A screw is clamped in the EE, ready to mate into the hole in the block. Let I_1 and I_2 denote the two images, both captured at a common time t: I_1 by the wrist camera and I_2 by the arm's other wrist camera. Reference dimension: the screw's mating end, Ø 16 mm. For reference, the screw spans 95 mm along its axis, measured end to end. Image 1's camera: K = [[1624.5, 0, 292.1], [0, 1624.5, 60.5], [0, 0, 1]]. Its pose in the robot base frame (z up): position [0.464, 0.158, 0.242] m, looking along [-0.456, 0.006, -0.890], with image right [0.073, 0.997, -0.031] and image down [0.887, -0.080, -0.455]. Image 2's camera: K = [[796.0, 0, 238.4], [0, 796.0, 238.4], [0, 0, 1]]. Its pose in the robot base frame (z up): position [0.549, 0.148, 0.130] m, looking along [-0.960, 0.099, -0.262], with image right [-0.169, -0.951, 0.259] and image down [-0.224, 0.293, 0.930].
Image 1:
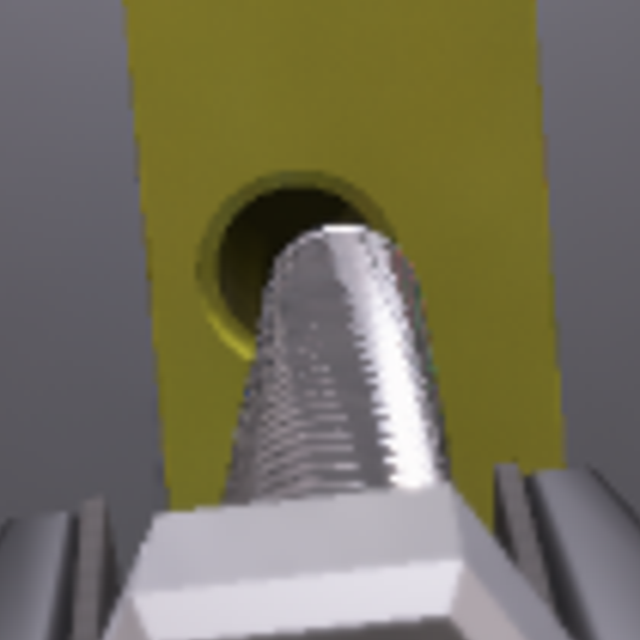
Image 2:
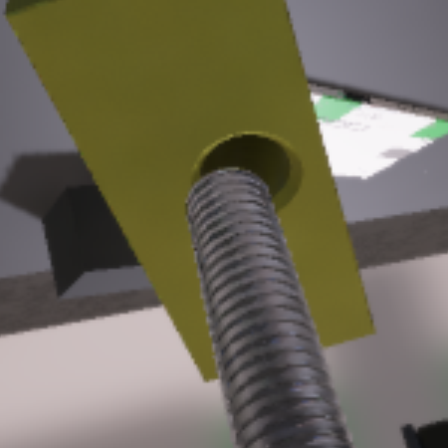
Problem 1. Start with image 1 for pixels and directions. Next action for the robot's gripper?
Tilt the screw's tail end 3° right, pivoting on its tip. Move the screw 4.4 mm left and 1.4 mm toward the top of the picture. Then push it straight in.

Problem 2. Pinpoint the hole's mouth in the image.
(299, 271)

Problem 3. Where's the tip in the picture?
(343, 299)

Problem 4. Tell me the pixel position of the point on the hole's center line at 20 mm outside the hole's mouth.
(302, 319)

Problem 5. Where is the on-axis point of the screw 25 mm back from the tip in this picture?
(342, 374)

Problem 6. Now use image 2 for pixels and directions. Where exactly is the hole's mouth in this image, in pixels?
(246, 178)

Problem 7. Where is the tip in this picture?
(227, 200)

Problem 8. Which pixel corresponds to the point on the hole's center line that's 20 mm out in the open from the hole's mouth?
(262, 249)

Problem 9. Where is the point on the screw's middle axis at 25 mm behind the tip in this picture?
(252, 294)

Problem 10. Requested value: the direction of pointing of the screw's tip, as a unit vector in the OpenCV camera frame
[-0.17, -0.64, 0.75]

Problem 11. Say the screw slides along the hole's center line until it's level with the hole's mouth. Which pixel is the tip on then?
(222, 178)

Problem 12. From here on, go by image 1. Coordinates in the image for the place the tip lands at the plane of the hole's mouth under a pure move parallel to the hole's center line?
(340, 284)
